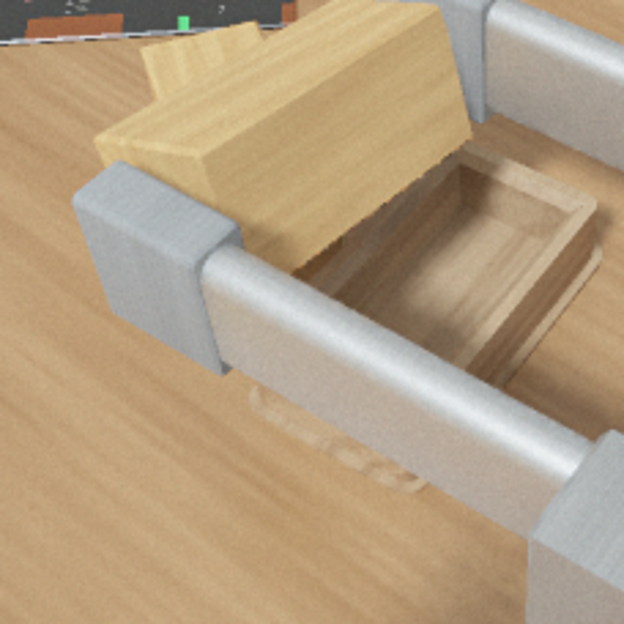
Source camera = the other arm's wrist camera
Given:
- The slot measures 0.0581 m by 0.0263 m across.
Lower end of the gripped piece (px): (320, 206)
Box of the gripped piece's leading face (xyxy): [158, 129, 467, 301]
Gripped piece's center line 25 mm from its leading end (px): (277, 71)
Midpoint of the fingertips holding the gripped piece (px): (266, 113)
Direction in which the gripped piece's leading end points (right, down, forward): [0.18, 0.82, 0.54]
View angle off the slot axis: 41°
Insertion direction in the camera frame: [-0.03, 0.63, 0.78]
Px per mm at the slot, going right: 5.3
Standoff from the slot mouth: 21 mm
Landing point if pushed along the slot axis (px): (333, 286)
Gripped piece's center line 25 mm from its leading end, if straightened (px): (303, 94)
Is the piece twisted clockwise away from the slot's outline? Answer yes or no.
Yes
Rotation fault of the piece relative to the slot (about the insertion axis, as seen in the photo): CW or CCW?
CW
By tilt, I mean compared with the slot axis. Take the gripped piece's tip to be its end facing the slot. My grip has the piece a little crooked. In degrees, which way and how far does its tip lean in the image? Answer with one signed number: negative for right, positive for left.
-9°
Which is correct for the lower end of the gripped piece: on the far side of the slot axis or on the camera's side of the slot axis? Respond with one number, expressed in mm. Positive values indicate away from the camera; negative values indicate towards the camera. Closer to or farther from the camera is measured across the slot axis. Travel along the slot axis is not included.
-1
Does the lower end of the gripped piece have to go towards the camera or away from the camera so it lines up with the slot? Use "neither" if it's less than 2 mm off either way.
neither
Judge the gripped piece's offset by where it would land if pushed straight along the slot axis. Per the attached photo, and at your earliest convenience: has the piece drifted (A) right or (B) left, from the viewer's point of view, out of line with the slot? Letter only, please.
B
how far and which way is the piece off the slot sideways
19 mm left
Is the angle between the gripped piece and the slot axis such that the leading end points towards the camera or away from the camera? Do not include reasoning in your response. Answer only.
Towards
